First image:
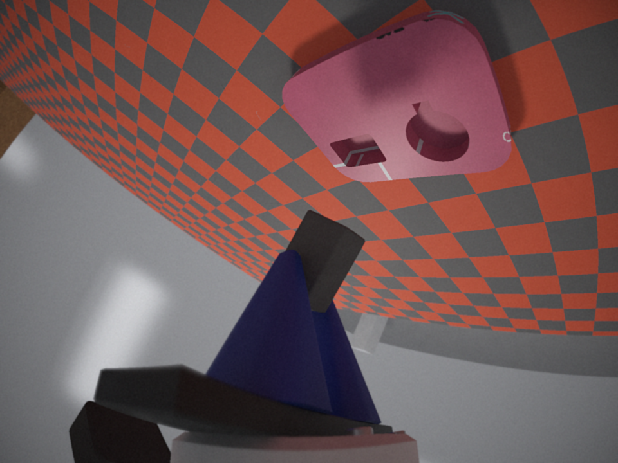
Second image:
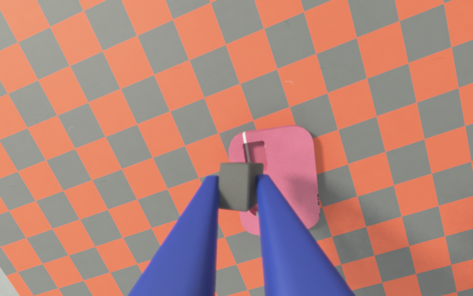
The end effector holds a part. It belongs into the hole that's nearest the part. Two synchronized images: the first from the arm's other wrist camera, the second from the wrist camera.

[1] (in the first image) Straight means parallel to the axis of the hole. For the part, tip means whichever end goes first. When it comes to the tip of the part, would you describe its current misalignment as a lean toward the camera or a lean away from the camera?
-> Toward

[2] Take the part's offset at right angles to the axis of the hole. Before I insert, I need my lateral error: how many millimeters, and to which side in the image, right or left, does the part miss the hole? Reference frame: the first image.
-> 5 mm, right

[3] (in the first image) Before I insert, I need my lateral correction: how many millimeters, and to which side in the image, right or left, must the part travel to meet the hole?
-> 5 mm, left

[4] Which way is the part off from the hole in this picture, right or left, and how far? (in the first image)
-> Right, 5 mm

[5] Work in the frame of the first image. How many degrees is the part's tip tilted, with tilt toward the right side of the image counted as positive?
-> 3°

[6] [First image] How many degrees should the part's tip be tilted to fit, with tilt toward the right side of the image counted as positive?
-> -3°
